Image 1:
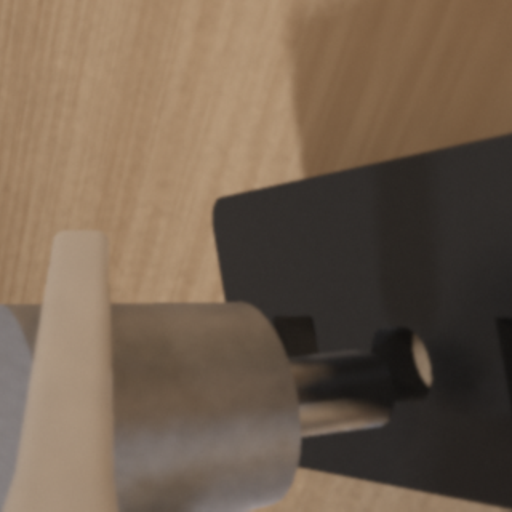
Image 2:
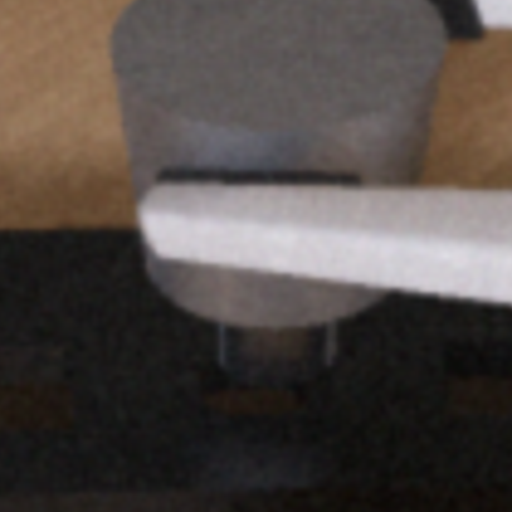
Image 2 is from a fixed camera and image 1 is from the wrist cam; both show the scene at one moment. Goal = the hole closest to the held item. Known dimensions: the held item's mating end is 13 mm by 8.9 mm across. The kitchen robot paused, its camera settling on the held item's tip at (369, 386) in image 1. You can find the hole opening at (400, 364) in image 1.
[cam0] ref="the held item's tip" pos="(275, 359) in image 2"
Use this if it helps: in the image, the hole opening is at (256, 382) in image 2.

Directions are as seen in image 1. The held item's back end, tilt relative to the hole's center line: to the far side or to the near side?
far side

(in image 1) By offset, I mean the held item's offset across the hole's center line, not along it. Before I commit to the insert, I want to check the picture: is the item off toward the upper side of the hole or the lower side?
It's off toward the lower side in the picture.

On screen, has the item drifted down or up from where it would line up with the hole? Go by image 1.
Down

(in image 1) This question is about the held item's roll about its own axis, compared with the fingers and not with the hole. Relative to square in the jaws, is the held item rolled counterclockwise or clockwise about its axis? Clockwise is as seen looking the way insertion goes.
counterclockwise
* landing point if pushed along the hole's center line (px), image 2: (272, 393)
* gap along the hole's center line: 5.8 mm
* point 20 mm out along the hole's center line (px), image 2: (266, 261)

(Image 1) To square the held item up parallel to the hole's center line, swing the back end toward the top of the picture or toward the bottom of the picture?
down

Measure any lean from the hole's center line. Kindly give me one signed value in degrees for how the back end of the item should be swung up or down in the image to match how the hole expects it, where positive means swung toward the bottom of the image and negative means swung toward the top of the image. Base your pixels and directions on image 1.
+4°

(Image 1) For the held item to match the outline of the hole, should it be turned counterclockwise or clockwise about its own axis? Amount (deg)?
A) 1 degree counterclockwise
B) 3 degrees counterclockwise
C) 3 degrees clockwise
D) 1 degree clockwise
B

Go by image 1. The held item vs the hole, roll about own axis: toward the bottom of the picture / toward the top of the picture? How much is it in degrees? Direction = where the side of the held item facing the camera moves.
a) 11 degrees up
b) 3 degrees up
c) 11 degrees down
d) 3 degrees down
d
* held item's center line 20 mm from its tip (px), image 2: (276, 226)
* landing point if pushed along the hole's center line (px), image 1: (410, 378)

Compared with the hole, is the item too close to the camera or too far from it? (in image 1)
Too close

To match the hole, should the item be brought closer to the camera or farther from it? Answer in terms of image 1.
Farther
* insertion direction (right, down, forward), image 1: [0.93, -0.12, 0.35]
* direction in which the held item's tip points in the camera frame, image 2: [0.06, 0.64, 0.77]
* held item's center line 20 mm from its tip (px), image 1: (219, 405)
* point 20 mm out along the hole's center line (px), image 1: (259, 394)
